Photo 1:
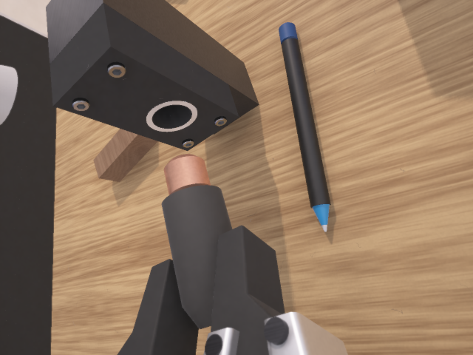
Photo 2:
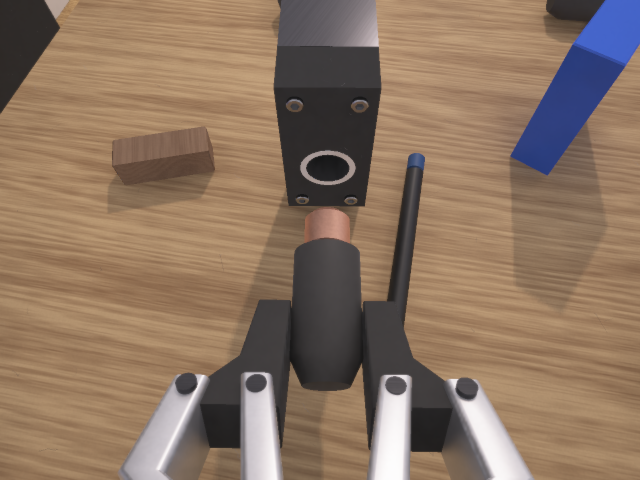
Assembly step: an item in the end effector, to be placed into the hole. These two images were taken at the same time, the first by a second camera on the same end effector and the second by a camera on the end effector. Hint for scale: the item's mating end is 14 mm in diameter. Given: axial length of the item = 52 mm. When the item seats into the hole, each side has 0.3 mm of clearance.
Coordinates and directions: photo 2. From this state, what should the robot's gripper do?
It's lined up and straight, so push it straight in.
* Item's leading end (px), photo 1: [183, 161]
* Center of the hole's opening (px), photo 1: [172, 117]
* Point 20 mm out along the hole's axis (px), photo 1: [183, 165]
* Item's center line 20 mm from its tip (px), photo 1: [196, 215]
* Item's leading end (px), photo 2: [327, 215]
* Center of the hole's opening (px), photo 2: [327, 168]
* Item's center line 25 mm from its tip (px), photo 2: [326, 288]
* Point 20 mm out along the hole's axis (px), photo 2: [327, 219]
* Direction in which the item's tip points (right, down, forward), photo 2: [0.01, -0.88, 0.48]
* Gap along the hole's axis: 0.0183 m
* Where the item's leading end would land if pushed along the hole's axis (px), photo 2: [327, 169]
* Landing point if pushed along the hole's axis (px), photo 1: [172, 117]
